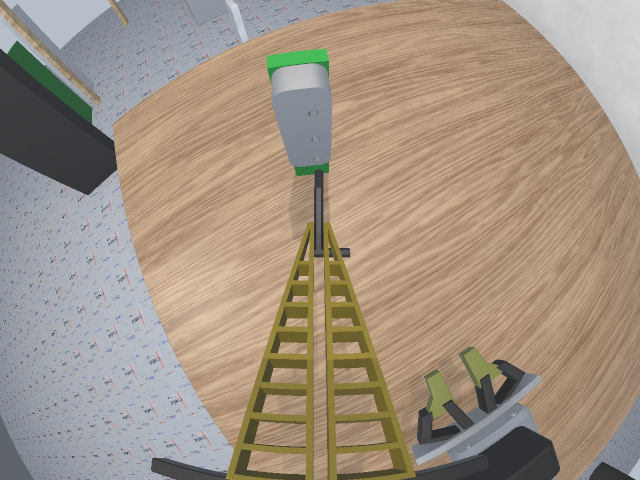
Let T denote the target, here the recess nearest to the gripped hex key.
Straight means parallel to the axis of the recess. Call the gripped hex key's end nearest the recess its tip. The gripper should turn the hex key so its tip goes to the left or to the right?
So the tip goes to the left.

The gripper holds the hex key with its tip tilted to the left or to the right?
The tip is tilted to the right.

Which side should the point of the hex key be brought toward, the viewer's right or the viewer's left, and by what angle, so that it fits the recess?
The viewer's left, 6°
